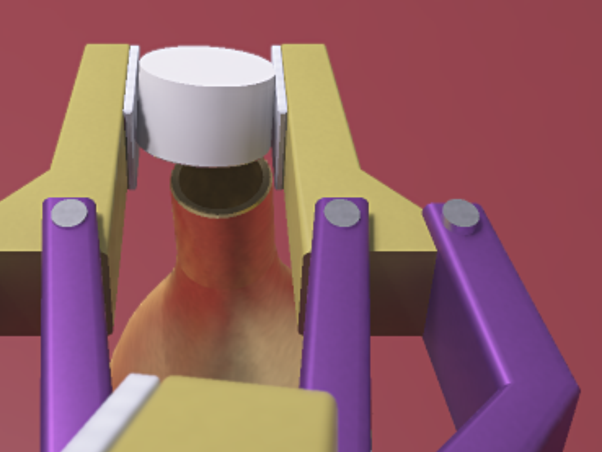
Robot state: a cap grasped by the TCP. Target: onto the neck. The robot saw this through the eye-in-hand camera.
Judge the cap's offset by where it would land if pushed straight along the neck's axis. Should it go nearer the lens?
Yes
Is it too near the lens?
No
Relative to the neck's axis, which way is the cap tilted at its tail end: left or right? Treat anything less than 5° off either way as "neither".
Right
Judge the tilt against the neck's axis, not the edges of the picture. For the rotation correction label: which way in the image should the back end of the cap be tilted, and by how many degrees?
Left, 8°
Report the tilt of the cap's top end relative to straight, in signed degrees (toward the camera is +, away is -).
-22°
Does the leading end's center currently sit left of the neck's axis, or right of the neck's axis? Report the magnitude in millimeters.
2.4 mm left
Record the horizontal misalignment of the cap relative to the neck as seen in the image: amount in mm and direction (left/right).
2.4 mm left
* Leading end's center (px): [202, 141]
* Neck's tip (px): [220, 176]
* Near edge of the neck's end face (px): [224, 216]
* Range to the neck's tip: 16.3 cm
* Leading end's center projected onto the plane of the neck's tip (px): [205, 173]
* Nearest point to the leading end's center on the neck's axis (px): [218, 144]
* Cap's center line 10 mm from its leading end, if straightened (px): [198, 92]
